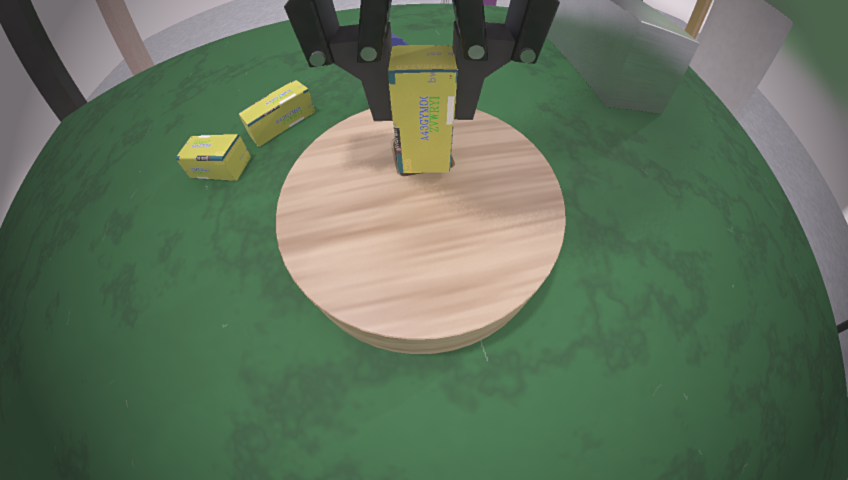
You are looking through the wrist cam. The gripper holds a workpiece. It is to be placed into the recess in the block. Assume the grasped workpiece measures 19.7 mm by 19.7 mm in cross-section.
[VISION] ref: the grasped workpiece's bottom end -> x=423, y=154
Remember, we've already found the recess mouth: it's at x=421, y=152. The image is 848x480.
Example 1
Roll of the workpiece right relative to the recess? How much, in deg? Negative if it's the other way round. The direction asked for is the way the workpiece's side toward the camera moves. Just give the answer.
-12
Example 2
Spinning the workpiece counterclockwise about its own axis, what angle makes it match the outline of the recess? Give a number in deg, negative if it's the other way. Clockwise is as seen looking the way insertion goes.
12
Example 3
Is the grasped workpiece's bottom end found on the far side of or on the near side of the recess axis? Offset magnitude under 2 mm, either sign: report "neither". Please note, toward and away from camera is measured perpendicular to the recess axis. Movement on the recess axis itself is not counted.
near side
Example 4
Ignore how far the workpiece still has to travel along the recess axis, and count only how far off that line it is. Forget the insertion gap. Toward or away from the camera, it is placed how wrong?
Too much toward the camera
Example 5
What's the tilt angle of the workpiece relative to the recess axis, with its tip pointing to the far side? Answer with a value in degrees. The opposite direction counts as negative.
0
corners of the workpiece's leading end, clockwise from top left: x=400, y=138, x=447, y=138, x=450, y=172, x=398, y=173
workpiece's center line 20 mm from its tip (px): x=423, y=114
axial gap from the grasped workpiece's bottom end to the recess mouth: 2 mm
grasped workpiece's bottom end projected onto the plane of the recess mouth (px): x=424, y=158
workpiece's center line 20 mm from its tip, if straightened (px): x=423, y=114
